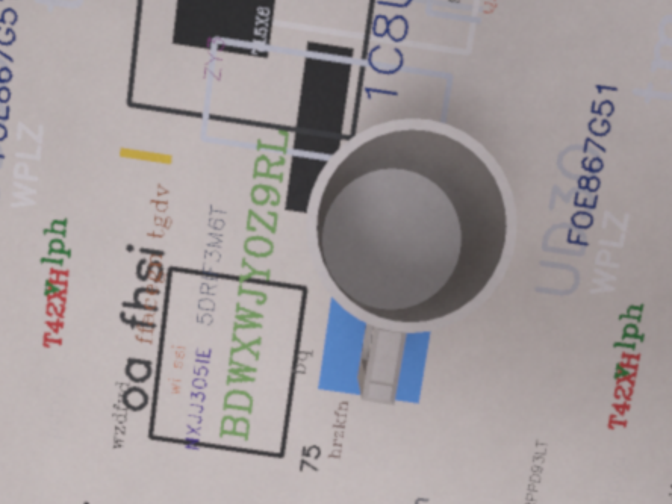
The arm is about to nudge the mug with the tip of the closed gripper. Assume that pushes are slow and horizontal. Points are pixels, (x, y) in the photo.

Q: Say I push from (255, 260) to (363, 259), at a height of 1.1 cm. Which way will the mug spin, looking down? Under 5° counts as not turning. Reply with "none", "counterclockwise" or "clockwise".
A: none
